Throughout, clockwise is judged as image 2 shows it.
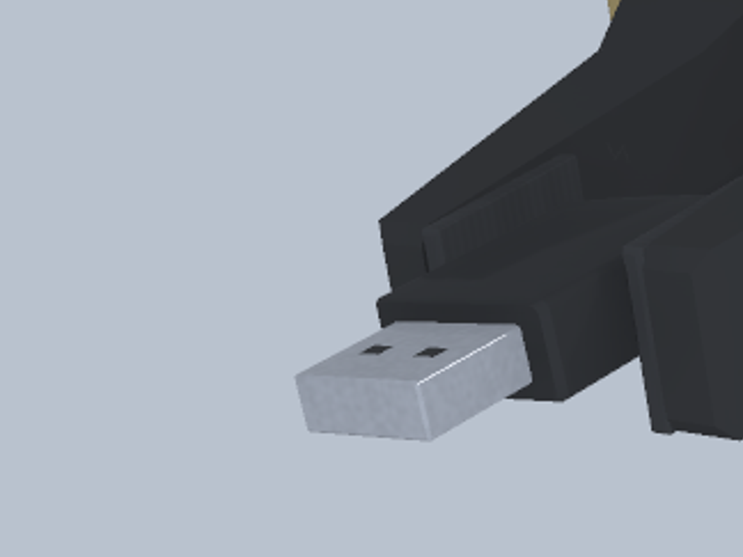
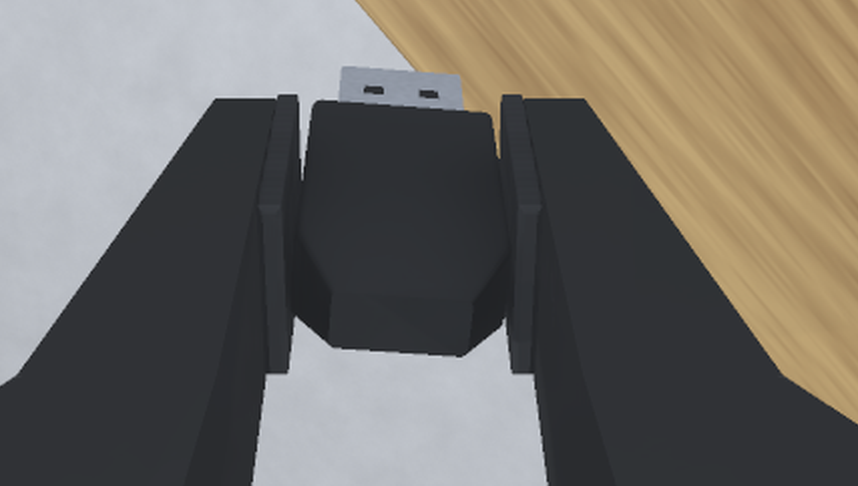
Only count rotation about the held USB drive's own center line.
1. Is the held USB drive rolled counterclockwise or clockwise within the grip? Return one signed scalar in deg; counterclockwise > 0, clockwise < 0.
-5

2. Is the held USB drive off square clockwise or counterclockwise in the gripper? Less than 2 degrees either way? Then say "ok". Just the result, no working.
Clockwise
